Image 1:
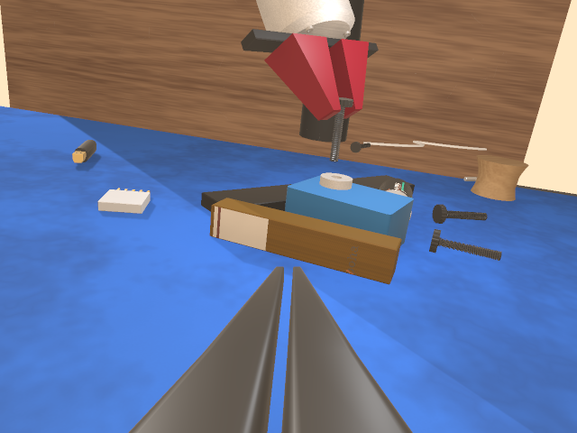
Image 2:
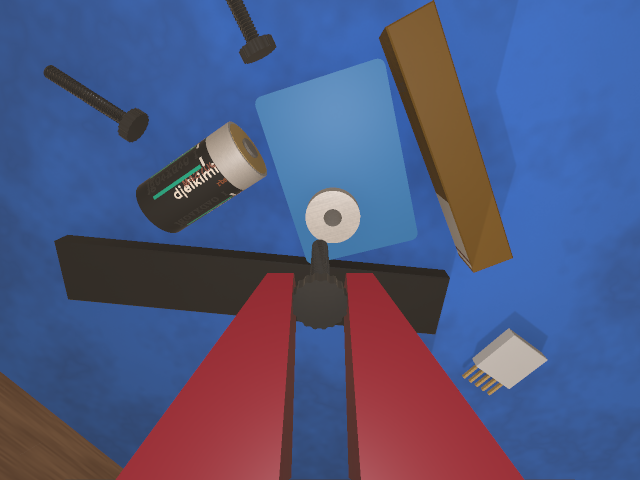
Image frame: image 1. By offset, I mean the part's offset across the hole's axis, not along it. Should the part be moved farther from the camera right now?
No
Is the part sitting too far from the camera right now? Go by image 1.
Yes
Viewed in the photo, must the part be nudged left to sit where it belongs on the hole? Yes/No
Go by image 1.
No
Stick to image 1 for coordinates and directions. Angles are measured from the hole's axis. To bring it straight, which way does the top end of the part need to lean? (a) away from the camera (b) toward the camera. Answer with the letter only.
a
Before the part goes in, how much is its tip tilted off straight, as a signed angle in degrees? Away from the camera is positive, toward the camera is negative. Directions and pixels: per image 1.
+2.6°
